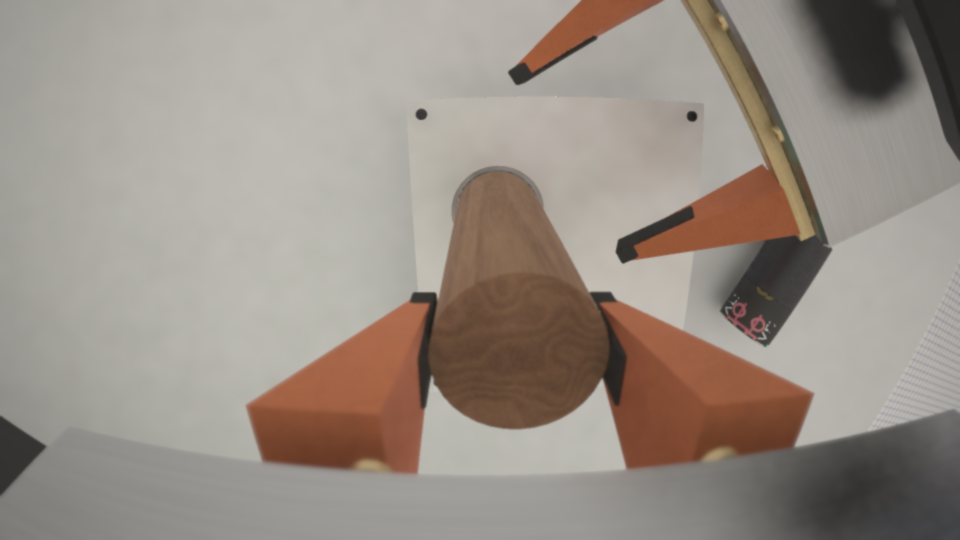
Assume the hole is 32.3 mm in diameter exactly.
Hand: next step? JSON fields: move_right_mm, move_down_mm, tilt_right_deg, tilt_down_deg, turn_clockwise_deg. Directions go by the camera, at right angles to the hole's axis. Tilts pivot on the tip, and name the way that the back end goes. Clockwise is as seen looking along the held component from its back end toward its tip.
{"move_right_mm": 0.0, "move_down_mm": 0.0, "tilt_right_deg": 0, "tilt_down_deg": 0, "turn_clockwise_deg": 0}
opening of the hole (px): (497, 211)
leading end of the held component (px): (497, 212)
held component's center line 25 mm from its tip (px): (500, 228)
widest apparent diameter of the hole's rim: 83 px
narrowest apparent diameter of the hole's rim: 80 px
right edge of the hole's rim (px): (539, 212)
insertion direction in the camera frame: [0.00, -0.35, 0.94]
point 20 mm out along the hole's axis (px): (499, 225)
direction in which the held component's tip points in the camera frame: [0.00, -0.34, 0.94]
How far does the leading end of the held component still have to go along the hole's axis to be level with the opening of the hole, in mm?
Can't tell exactly from nearly end-on: roughly 0 to 5 mm. A look from the side would help.
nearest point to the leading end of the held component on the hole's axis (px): (497, 212)
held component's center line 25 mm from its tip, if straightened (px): (500, 229)
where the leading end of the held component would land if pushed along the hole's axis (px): (497, 211)
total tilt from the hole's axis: 0°
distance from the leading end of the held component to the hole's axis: 0.0 mm
